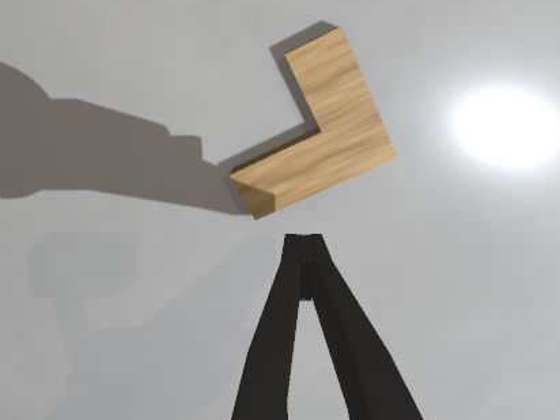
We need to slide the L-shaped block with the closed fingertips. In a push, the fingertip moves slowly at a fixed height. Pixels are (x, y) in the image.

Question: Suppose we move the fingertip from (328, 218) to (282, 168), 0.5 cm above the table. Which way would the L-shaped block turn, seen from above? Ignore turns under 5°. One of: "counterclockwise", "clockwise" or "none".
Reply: clockwise
